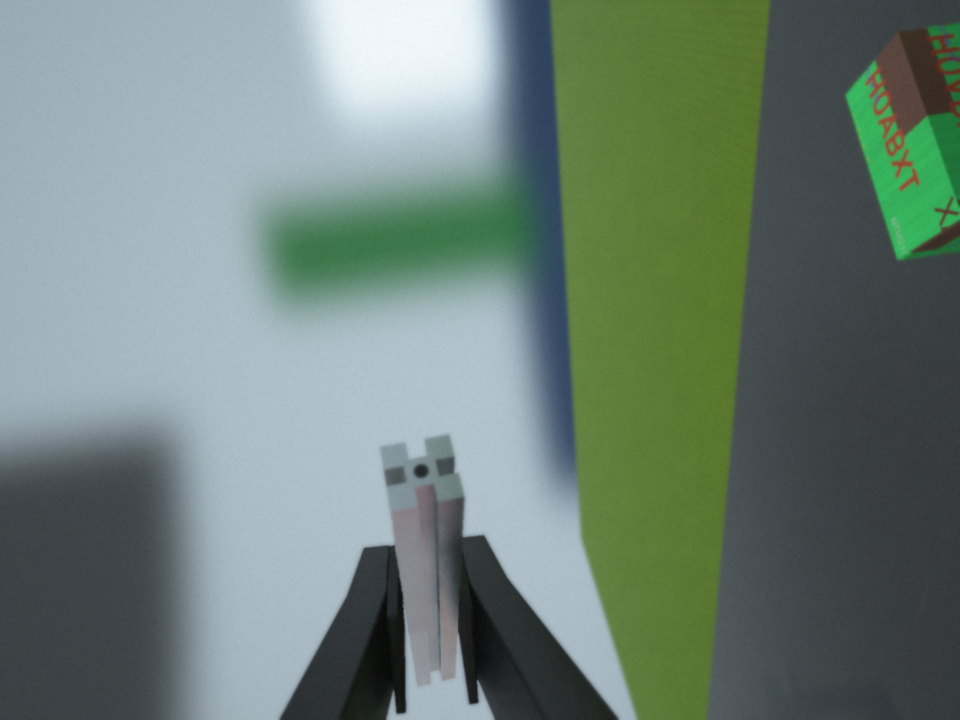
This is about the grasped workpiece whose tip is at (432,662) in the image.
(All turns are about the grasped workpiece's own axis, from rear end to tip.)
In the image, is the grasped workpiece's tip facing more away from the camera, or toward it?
away
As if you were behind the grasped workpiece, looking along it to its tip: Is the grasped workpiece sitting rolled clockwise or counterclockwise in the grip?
counterclockwise
